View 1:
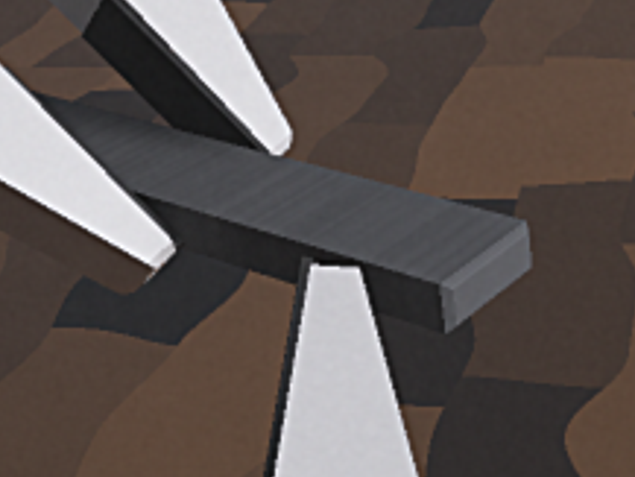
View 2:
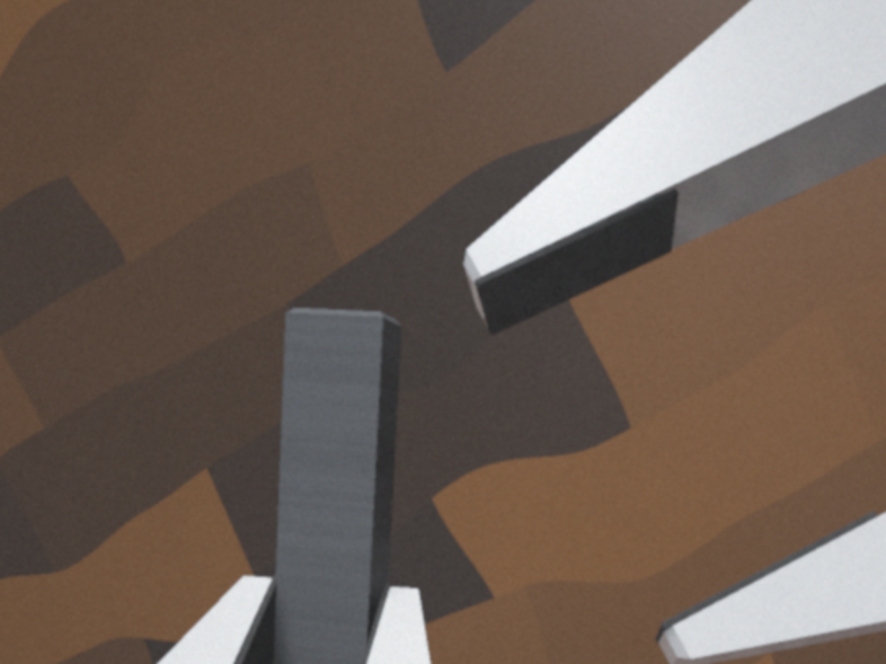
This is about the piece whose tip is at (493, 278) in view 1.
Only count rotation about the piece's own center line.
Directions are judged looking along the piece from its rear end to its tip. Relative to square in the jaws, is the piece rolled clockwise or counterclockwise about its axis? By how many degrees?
13° counterclockwise
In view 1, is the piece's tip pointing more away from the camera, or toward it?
Toward
